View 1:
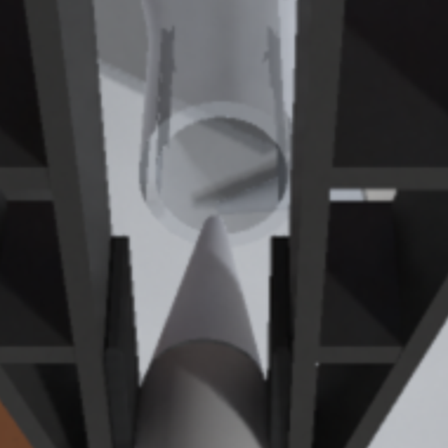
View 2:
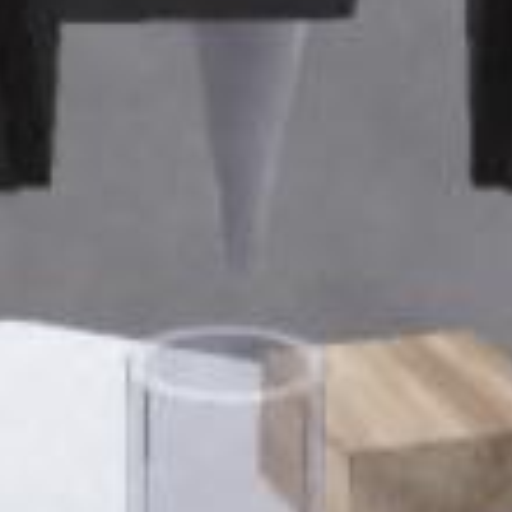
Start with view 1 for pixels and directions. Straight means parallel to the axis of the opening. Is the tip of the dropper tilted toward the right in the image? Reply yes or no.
yes
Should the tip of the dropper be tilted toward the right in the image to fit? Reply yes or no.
no
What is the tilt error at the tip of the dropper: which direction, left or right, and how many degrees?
Right, 1.5°
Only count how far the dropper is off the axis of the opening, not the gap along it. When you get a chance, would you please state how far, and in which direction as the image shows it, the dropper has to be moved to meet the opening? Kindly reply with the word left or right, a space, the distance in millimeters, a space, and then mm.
right 1 mm
